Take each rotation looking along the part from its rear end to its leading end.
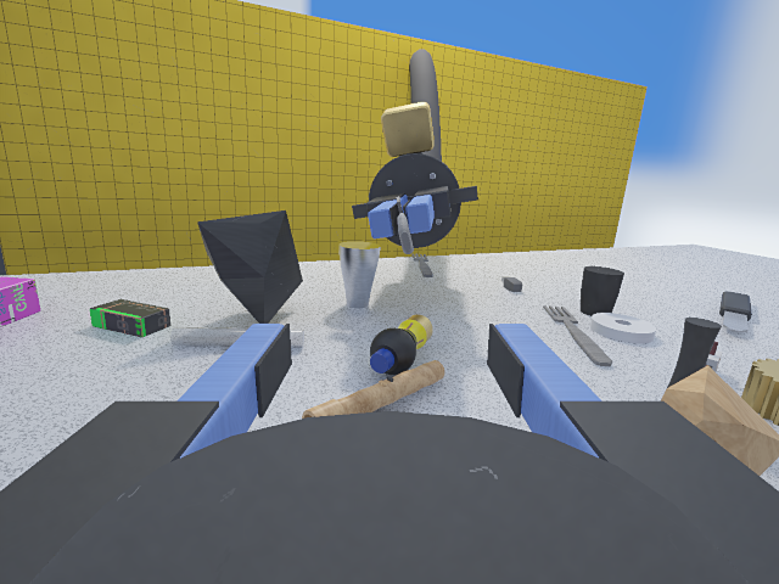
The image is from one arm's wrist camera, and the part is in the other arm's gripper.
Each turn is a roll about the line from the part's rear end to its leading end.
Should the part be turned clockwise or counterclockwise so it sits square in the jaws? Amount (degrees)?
counterclockwise, 4 degrees

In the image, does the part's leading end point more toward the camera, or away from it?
toward

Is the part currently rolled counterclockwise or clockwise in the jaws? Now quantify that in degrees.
clockwise, 4 degrees
